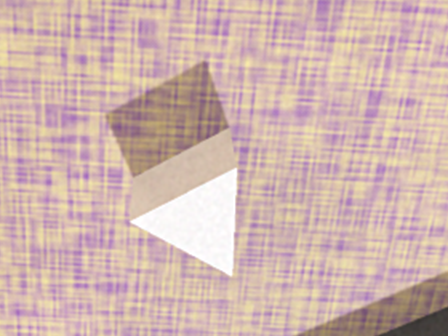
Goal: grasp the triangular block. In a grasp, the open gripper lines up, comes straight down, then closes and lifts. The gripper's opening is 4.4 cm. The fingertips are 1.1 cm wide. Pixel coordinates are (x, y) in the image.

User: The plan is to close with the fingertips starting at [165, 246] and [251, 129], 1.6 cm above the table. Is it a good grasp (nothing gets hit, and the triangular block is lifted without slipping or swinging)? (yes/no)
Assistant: yes
